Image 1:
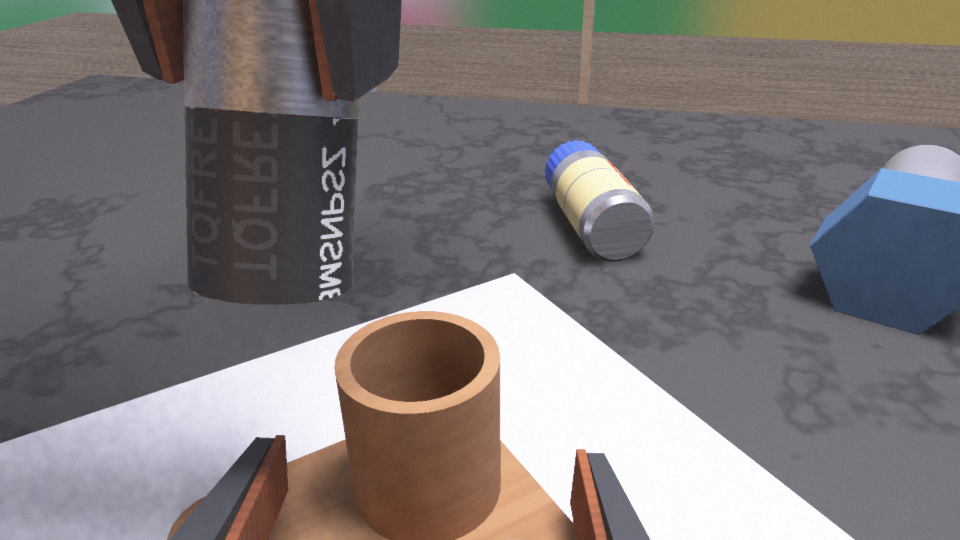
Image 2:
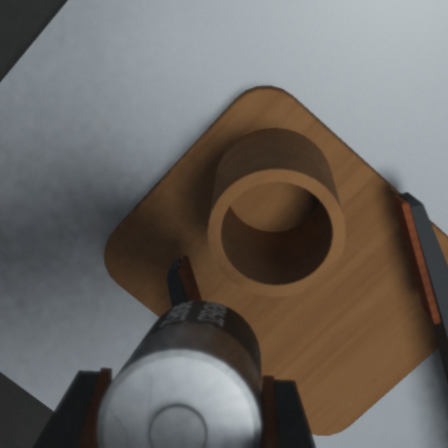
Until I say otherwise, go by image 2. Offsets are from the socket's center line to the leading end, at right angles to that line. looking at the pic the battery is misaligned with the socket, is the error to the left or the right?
to the left
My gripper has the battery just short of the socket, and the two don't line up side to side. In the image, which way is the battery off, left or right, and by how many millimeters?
Left, 16.1 mm
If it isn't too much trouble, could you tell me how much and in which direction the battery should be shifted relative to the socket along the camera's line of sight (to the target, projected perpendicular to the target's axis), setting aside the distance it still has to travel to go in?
19.4 mm toward the camera
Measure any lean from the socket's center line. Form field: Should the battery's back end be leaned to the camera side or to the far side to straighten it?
The back end should be leaned 19° to the far side.
